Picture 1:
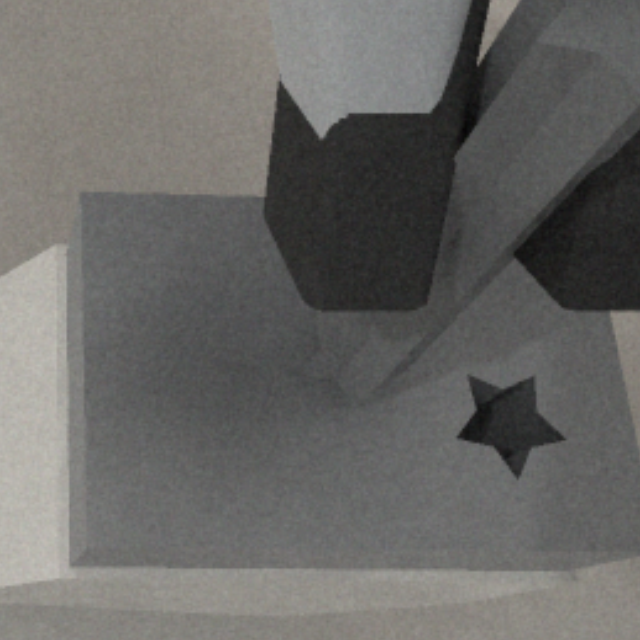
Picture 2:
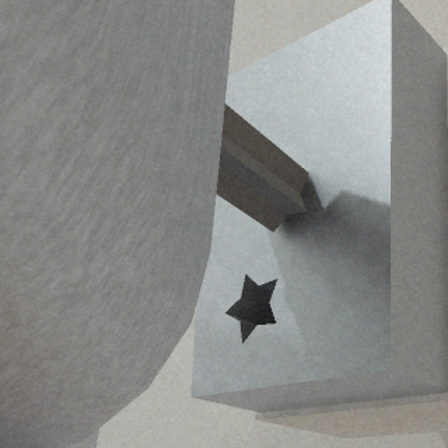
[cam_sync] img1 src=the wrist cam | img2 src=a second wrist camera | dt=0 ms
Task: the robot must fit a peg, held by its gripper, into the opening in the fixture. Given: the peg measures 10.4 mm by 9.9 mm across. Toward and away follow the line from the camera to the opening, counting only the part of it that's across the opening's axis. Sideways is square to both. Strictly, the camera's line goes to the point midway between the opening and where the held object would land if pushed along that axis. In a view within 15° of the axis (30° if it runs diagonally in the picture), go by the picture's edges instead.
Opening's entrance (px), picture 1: x=508, y=421
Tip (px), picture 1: x=350, y=358
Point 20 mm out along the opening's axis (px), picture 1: x=622, y=364
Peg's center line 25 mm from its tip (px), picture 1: x=435, y=251
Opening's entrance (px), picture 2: x=253, y=306
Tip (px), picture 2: x=284, y=199
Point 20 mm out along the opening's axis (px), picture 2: x=154, y=268
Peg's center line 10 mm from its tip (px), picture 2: x=243, y=168
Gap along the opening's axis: 0.6 mm
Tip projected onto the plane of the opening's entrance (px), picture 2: x=286, y=200
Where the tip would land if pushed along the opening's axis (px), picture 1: x=348, y=360
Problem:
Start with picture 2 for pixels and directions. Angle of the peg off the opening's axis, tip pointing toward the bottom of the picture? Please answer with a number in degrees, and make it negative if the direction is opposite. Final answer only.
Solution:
5
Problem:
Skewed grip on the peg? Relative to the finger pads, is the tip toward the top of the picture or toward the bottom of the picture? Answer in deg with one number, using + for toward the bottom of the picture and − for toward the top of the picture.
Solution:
0
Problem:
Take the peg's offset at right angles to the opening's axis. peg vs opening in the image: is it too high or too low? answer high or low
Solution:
high
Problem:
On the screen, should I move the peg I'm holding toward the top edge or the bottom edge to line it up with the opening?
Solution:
bottom
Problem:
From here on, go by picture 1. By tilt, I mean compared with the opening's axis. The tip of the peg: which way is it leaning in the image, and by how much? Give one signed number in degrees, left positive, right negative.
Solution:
-3°
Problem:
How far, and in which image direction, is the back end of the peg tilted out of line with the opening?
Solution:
3° to the left
